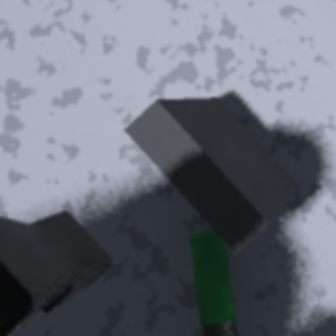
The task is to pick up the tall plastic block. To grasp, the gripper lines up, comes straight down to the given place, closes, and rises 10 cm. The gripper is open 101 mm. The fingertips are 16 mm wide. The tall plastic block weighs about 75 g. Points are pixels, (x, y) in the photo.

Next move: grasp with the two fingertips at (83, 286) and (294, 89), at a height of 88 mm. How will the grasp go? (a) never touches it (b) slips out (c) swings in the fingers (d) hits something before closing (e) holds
a
